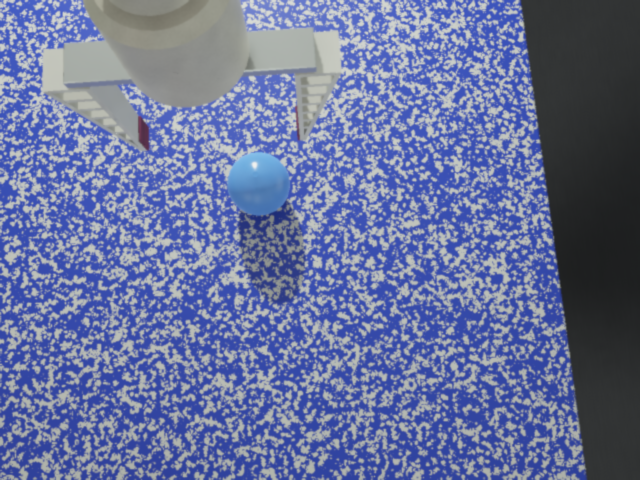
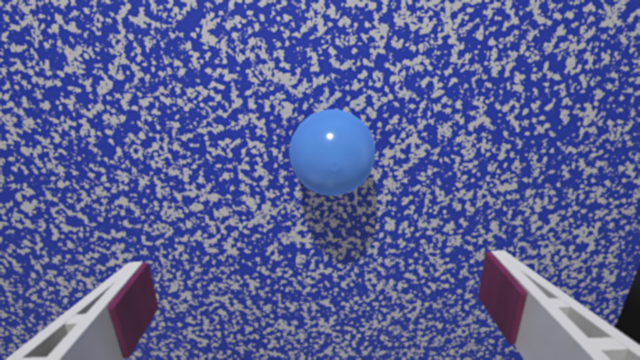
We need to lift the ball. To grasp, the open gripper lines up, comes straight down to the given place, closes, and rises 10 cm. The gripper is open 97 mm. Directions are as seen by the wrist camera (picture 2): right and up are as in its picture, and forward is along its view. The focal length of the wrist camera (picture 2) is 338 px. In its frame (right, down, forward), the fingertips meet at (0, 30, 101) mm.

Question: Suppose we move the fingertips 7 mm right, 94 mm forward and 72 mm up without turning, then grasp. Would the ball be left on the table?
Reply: Yes.
